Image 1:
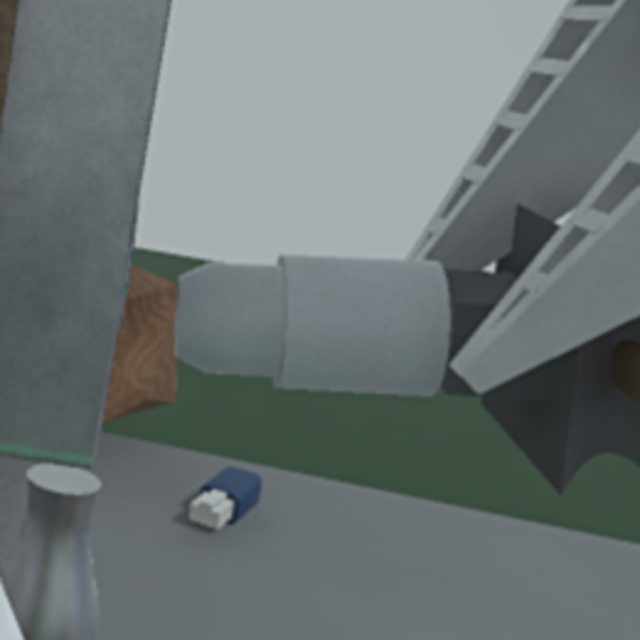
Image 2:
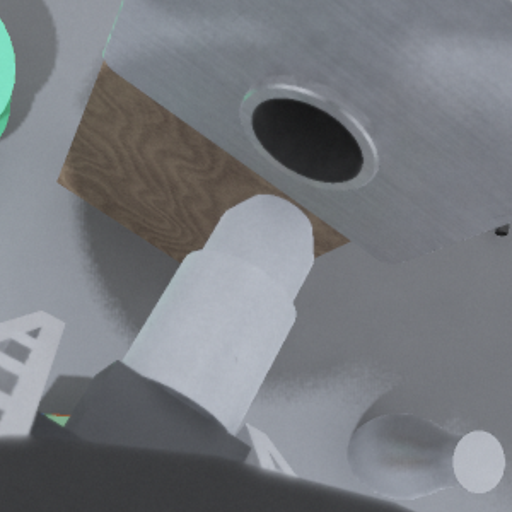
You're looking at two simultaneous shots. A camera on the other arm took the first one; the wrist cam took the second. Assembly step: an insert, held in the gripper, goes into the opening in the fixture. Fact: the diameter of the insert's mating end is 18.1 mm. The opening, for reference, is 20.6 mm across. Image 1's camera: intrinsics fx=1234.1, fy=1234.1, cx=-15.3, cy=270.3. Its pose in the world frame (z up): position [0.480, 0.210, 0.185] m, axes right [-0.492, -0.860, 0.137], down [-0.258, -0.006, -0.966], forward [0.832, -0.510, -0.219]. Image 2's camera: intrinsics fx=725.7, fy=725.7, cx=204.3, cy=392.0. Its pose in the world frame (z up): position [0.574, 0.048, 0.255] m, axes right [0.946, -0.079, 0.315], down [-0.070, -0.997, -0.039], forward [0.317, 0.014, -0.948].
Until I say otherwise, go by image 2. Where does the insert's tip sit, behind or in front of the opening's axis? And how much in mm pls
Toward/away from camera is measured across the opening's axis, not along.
behind, 9.8 mm
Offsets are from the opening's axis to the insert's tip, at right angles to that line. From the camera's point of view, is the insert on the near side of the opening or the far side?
The far side.
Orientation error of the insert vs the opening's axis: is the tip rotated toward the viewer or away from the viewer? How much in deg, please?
away, 7.2°
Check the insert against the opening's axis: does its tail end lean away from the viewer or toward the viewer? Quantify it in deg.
toward, 7.2°
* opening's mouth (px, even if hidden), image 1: [126, 259]
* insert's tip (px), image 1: [176, 316]
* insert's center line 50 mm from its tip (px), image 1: [494, 331]
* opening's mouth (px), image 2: [306, 143]
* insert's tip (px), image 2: [279, 220]
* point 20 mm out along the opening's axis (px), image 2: [252, 241]
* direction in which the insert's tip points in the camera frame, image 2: [0.46, -0.83, 0.31]
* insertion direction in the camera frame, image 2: [0.47, -0.86, 0.19]
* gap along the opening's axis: 9.9 mm
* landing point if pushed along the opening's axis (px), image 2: [303, 175]
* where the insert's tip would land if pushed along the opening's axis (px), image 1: [116, 307]
